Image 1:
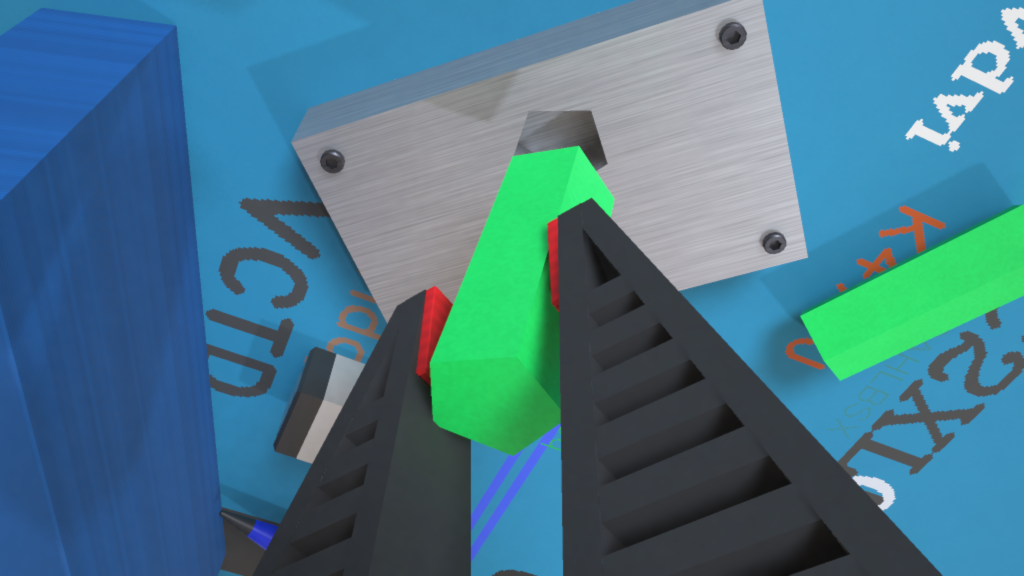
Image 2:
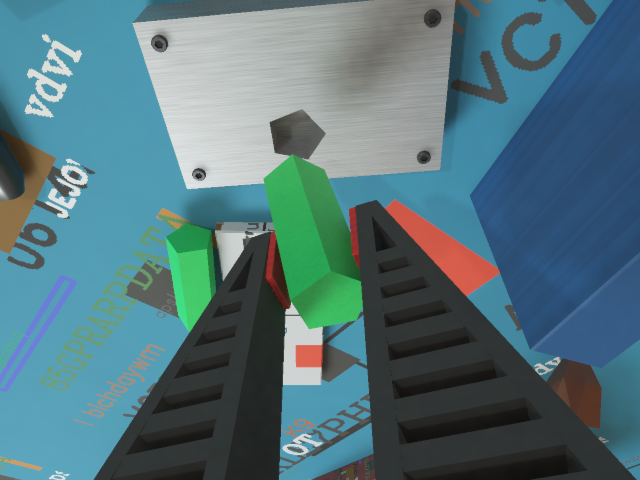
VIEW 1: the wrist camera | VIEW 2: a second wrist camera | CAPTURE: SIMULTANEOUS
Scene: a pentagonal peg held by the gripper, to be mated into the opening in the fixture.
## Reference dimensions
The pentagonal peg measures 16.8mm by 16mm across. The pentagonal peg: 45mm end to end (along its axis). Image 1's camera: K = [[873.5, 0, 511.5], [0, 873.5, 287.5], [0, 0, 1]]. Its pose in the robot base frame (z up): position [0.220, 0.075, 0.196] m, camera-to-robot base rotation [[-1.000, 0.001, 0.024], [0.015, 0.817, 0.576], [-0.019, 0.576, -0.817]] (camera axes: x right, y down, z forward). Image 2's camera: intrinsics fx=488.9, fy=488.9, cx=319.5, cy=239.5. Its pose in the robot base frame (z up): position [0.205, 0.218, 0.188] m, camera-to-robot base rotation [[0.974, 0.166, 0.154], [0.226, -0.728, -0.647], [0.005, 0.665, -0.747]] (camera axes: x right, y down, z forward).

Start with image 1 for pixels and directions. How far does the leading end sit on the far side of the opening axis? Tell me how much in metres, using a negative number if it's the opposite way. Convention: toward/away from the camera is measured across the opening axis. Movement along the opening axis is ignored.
-0.0029

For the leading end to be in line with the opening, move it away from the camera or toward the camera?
Away

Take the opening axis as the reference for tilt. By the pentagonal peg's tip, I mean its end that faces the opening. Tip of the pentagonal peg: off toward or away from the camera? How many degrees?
Toward, 4°

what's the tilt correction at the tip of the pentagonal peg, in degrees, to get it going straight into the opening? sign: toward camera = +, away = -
-4°

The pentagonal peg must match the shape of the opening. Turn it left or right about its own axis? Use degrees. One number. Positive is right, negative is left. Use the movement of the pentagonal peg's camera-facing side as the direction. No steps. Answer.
15

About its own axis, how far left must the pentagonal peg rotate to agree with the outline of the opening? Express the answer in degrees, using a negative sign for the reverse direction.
-15

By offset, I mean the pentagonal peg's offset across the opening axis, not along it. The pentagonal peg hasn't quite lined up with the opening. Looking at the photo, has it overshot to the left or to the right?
It has overshot to the left.

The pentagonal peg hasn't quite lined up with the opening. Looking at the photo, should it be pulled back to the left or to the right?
It should be pulled back to the right.

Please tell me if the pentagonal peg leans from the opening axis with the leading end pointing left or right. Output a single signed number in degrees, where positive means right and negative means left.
11

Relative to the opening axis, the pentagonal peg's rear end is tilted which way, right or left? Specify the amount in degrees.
Left, 11°
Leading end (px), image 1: [557, 191]
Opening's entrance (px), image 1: [559, 149]
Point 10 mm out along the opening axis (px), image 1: [560, 176]
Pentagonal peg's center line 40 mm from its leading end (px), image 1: [501, 372]
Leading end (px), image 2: [294, 182]
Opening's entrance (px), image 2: [296, 136]
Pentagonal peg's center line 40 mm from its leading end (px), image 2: [326, 284]
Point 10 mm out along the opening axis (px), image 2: [295, 153]
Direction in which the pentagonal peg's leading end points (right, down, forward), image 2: [-0.21, -0.63, 0.75]
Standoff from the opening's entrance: 0.0200 m
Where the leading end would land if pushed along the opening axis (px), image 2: [297, 144]
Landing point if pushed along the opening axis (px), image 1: [554, 135]

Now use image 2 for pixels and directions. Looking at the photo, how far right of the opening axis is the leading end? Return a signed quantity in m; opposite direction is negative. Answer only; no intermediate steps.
0.0004
